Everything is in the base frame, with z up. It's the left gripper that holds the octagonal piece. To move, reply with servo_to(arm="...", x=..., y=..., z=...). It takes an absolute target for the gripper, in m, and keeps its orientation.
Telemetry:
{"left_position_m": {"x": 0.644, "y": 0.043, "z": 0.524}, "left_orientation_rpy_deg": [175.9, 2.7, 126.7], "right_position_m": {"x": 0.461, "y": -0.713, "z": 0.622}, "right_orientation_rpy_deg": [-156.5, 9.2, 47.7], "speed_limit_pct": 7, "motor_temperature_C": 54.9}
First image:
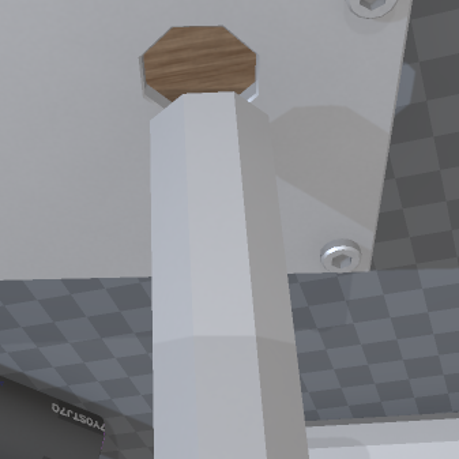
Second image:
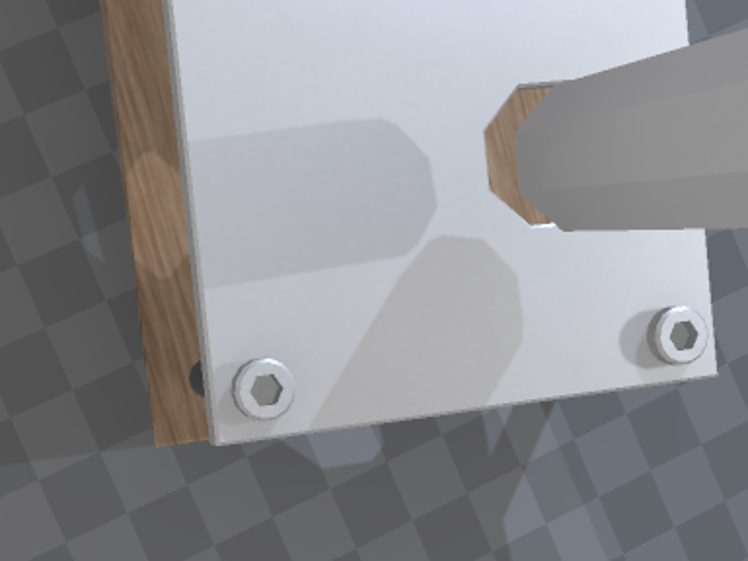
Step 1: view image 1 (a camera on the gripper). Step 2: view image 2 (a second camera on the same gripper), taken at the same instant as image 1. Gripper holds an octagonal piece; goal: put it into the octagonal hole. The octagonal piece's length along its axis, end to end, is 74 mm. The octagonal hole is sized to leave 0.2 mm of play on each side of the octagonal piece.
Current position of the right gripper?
{"x": 0.461, "y": -0.713, "z": 0.622}

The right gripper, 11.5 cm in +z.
servo_to(arm="right", x=0.461, y=-0.713, z=0.737)
